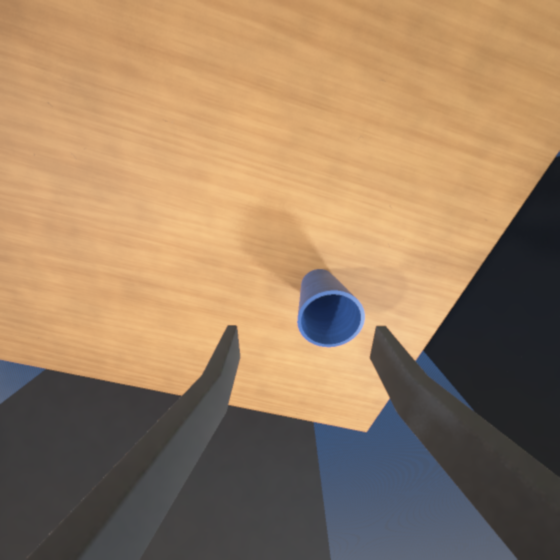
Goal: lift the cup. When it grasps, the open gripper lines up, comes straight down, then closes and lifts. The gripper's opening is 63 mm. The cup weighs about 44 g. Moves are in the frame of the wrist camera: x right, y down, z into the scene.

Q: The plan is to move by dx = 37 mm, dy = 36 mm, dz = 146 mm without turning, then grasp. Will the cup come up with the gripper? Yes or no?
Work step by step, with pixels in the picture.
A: Open fingertips: (295, 337) and (349, 337)
Their height above the table: 47 mm
Way in: clear.
Between the pads: nothing. They close 4 mm to the side of it.
Answer: No

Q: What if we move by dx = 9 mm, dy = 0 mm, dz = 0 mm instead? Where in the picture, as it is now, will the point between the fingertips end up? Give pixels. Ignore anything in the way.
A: (324, 342)

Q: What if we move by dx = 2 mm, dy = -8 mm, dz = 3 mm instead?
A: (308, 323)
